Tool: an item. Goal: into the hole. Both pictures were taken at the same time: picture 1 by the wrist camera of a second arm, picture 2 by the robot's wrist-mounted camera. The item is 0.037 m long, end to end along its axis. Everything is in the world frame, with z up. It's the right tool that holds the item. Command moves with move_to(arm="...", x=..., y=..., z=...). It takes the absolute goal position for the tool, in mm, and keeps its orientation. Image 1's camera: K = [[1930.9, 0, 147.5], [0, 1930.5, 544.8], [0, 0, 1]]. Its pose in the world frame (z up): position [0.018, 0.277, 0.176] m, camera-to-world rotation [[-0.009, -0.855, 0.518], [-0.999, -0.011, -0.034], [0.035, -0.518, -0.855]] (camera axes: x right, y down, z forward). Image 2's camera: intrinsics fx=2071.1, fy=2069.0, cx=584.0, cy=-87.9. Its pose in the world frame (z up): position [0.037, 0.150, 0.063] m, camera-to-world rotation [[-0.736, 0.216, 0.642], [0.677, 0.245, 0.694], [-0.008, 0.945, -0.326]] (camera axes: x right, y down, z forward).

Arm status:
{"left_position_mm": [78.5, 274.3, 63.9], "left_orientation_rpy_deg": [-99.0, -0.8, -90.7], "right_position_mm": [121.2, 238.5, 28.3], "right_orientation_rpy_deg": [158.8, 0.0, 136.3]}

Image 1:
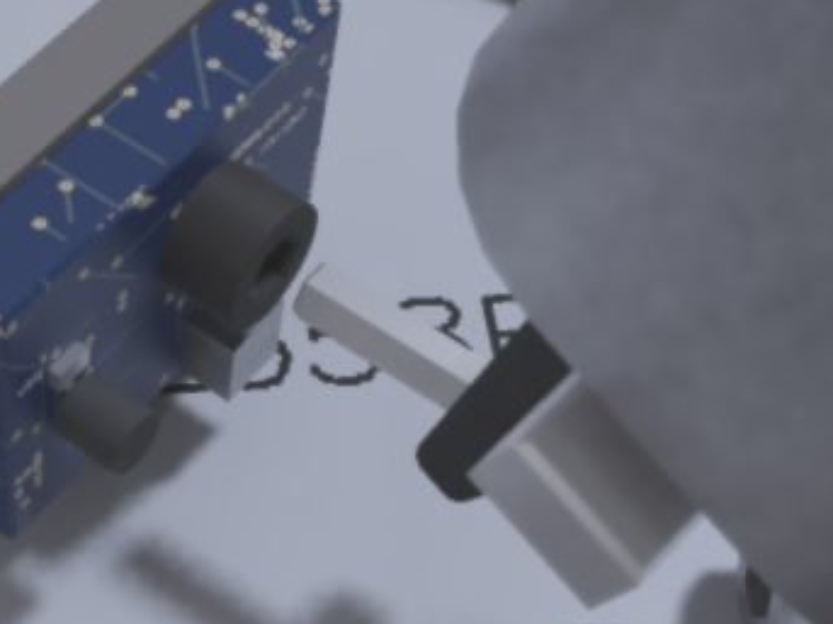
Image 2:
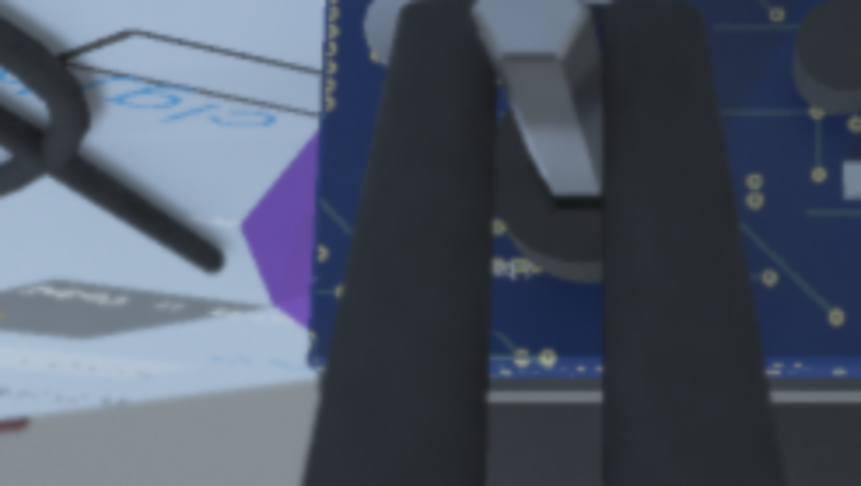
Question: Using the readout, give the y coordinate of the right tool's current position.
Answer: 238.5
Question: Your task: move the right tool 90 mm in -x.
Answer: move_to(arm="right", x=31.2, y=238.5, z=28.3)
